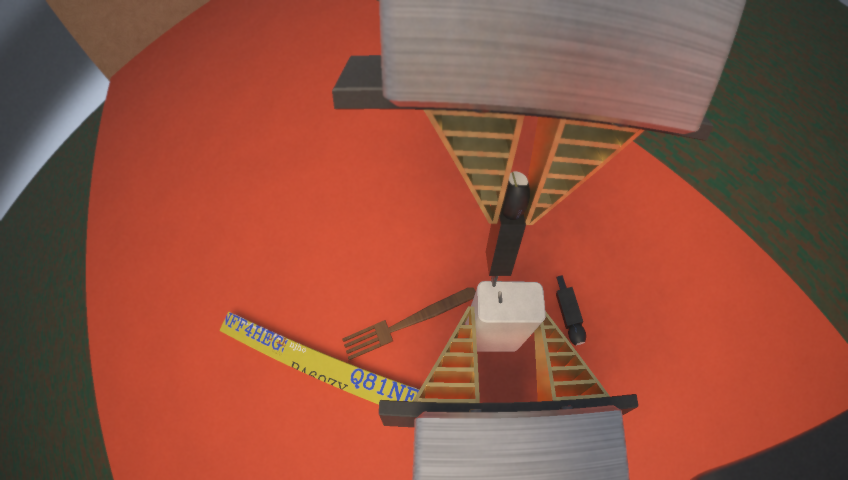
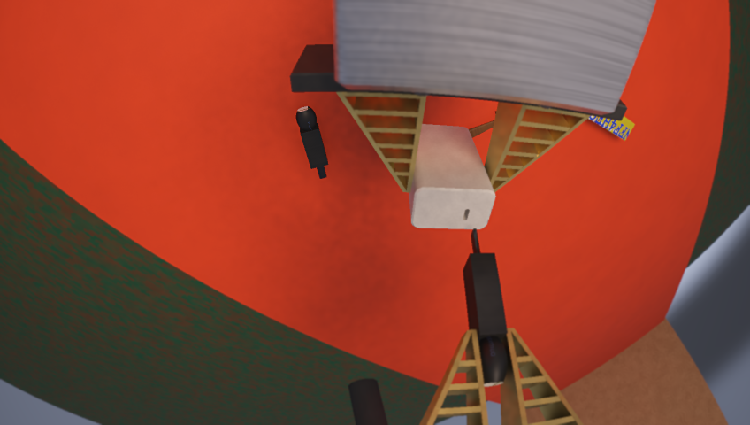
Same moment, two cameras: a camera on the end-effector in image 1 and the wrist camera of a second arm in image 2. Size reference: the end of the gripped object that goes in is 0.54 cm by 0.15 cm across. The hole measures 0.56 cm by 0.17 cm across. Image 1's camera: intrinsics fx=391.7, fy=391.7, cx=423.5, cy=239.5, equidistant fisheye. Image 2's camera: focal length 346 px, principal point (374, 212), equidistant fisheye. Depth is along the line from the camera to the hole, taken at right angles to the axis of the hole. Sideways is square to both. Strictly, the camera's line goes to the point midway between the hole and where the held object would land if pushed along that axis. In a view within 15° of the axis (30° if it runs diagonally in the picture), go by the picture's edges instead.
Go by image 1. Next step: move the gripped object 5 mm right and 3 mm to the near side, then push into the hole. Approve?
No. Tilt the gripped object's back end 5 degrees right and 11 degrees to the near side, pivoting on its tip. Turn it 2 degrees clockwise, as seen from its back end. Then make that move, and guide it straight in.
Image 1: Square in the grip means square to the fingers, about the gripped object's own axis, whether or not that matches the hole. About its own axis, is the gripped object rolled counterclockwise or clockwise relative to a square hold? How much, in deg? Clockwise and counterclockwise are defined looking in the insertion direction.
2 degrees counterclockwise
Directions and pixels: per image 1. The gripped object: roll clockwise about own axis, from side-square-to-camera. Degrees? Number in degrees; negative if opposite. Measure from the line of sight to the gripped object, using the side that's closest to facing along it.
-18
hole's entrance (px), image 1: (500, 297)
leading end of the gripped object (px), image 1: (493, 282)
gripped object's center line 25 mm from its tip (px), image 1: (503, 241)
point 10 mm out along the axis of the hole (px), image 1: (504, 287)
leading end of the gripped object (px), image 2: (473, 232)
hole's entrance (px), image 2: (466, 214)
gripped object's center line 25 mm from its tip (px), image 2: (483, 296)
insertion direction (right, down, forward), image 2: [0.02, -0.66, 0.75]
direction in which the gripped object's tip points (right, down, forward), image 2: [0.02, -0.80, 0.60]
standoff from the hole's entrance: 3 mm
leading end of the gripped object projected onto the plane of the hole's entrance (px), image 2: (471, 225)
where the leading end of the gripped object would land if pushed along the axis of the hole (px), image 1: (491, 285)
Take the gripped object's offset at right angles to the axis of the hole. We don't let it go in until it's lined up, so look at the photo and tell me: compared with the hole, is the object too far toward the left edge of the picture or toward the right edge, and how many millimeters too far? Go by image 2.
Toward the right edge, 1 mm
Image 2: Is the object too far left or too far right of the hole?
right
